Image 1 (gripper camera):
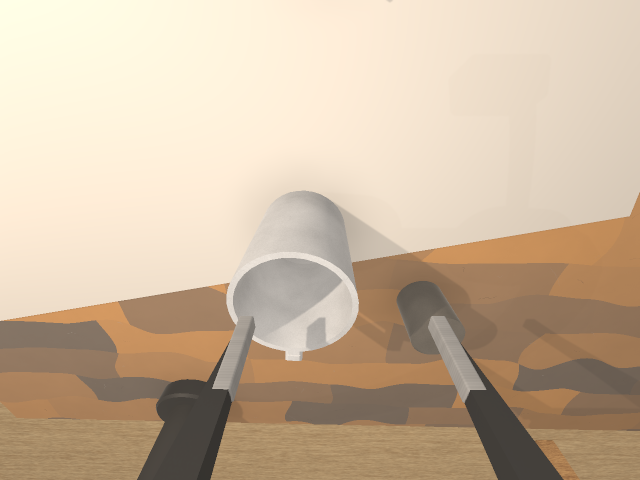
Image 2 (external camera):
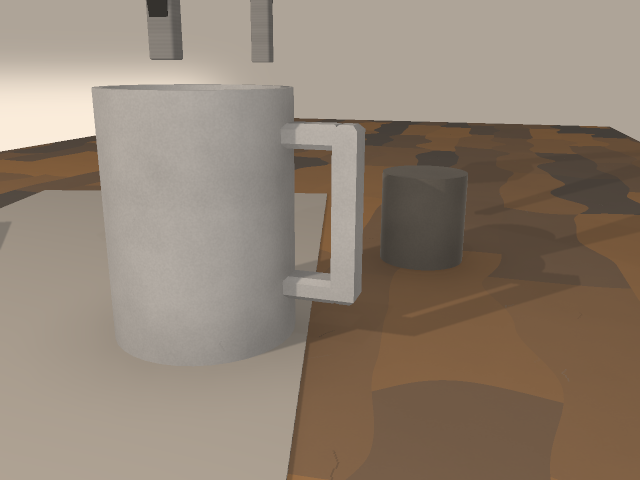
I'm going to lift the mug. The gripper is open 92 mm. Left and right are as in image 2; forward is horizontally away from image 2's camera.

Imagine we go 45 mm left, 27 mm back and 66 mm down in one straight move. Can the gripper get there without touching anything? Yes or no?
No
